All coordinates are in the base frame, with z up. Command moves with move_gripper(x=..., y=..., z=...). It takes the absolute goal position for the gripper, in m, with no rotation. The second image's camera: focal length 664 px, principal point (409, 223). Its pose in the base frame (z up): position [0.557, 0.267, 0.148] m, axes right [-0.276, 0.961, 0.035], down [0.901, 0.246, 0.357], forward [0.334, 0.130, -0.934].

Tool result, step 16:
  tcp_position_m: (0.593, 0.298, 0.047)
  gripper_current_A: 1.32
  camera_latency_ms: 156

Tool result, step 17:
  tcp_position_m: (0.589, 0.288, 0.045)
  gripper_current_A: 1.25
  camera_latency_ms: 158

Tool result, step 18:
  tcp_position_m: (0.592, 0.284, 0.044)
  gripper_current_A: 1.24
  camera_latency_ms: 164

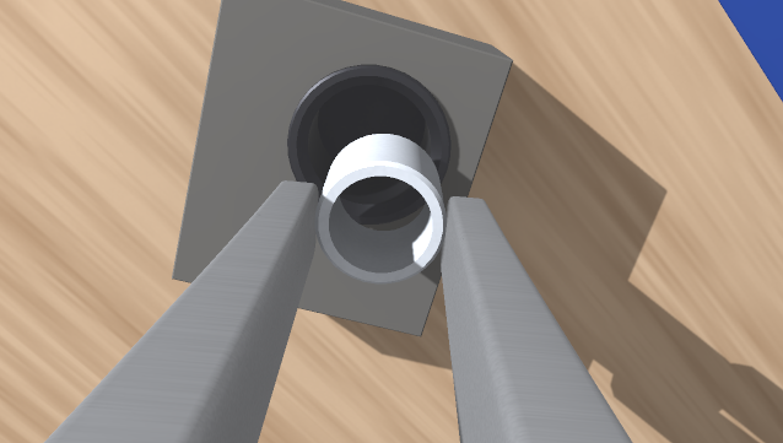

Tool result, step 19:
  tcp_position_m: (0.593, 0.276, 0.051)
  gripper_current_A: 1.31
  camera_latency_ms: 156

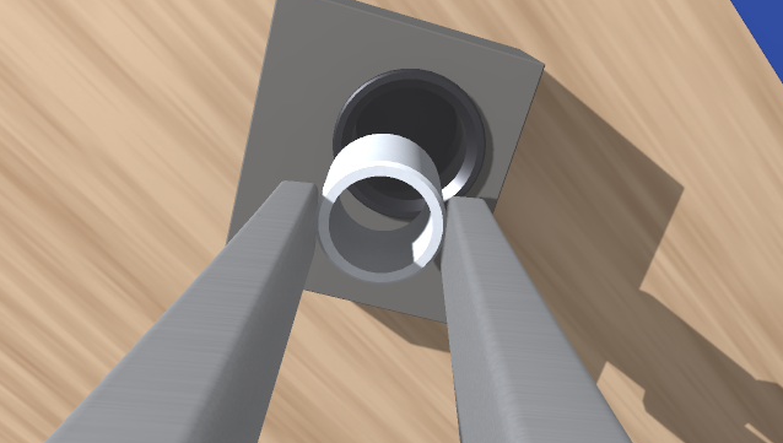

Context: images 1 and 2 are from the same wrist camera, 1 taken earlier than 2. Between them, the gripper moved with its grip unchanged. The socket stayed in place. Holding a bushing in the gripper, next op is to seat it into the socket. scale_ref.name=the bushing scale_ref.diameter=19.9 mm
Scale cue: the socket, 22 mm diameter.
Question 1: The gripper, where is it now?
(0.593, 0.276, 0.051)
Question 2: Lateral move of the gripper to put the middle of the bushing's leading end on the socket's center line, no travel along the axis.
move_gripper(x=0.587, y=0.279, z=0.051)
